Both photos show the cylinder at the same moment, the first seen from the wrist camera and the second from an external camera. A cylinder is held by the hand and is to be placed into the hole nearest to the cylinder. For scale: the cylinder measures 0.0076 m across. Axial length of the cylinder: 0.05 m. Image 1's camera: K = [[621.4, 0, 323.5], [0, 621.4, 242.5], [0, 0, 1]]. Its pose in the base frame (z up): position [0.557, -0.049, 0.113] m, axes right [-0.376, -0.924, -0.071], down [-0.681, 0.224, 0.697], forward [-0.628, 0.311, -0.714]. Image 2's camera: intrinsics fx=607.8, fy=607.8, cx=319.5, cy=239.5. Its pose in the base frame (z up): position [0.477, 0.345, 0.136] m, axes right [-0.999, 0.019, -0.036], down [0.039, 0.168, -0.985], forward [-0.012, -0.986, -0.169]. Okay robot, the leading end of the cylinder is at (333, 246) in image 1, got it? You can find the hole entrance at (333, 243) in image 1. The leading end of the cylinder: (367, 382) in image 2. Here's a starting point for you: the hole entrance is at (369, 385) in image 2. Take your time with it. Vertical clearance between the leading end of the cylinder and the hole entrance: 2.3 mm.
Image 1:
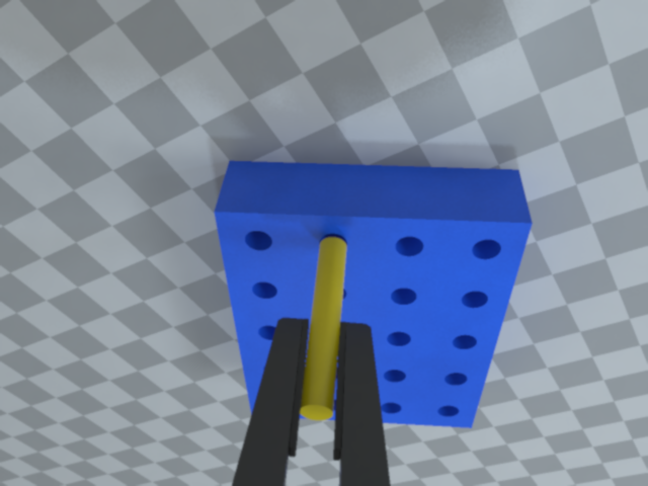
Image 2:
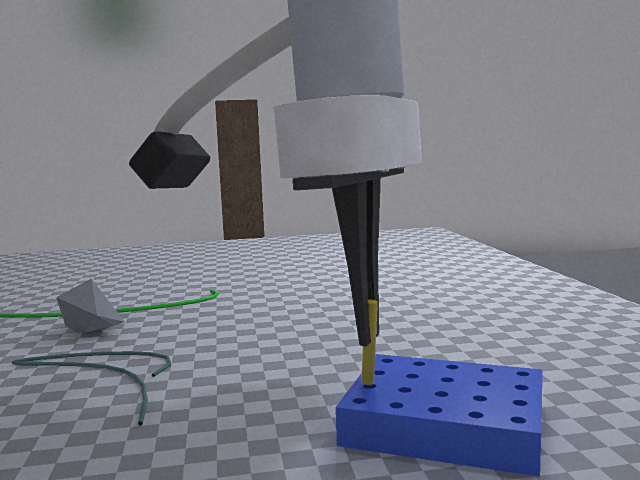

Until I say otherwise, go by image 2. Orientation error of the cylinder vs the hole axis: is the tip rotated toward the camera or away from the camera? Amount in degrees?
away, 2.0 degrees
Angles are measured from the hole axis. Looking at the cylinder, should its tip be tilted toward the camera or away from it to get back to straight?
toward
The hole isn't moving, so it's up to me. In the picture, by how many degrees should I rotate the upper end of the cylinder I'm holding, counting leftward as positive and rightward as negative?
3.5°
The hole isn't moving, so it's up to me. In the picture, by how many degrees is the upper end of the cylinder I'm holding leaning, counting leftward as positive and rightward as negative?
-3.5°
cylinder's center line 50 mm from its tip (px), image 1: (316, 412)
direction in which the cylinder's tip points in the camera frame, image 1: [0.09, -0.74, 0.66]
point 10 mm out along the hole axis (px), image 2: (369, 370)
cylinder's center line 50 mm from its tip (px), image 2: (371, 301)
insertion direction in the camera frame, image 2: [0.04, 0.99, 0.17]
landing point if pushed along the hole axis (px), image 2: (367, 385)
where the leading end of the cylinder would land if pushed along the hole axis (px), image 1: (333, 240)
